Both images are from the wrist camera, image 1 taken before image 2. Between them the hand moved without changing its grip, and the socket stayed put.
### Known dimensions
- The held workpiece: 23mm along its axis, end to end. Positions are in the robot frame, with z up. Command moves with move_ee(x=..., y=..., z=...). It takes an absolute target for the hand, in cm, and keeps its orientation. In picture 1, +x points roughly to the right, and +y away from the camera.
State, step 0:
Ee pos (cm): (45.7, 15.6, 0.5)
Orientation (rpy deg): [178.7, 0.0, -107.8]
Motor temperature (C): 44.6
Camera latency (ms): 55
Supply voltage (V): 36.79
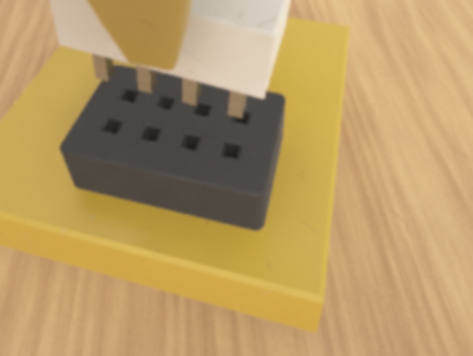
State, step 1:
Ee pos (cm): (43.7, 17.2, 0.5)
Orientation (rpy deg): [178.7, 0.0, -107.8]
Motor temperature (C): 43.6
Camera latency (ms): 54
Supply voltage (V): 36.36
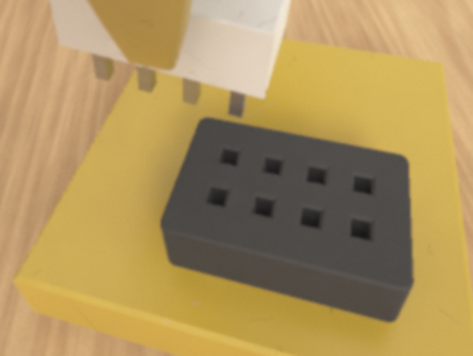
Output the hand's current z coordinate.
0.5

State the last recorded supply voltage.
36.36 V

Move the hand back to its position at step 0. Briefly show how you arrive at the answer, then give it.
Now at (43.7, 17.2, 0.5)
Move by (2.0, -1.6, 0.0)
x: 43.7 + 2.0 = 45.7
y: 17.2 - 1.6 = 15.6
z: 0.5 + 0.0 = 0.5
Final answer: move_ee(x=45.7, y=15.6, z=0.5)
